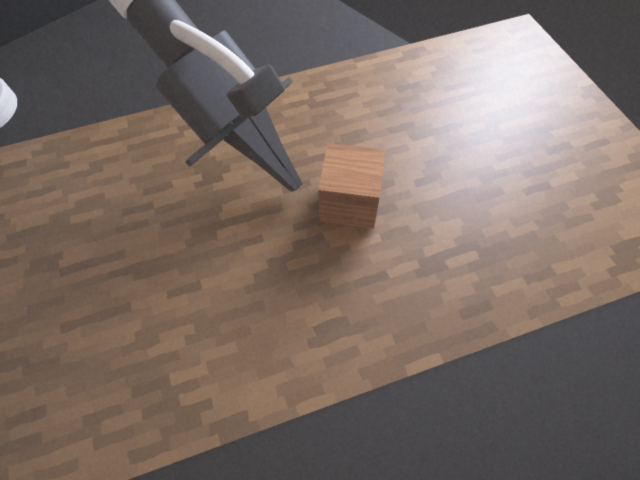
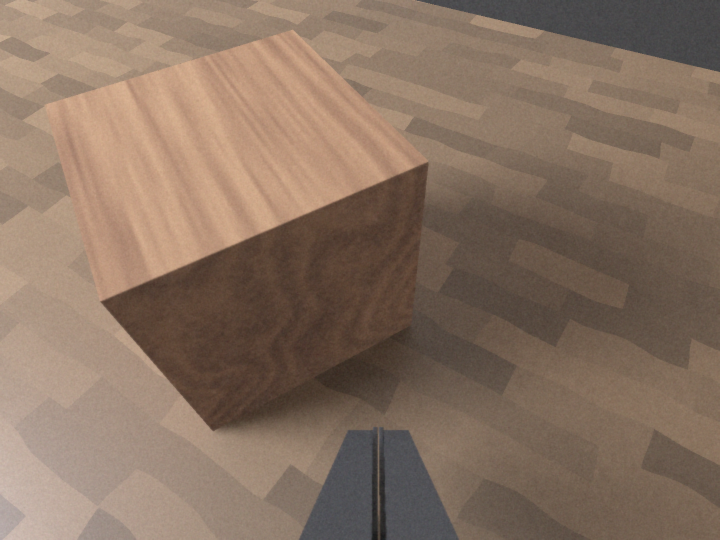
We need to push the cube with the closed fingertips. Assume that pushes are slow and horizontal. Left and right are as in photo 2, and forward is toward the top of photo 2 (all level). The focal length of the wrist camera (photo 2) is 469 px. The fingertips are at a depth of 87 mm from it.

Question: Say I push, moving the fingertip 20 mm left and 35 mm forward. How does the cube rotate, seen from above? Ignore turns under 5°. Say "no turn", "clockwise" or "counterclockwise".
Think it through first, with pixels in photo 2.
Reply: The push goes from (378, 454) to (287, 299).
In photo 2, it goes mostly up.
The center of mass is at (252, 229). Projected to the push's height, it's at (263, 262).
The push's line passes through the center of mass.
Pushing up, through the center of mass, slides it with almost no turn.
Answer: no turn
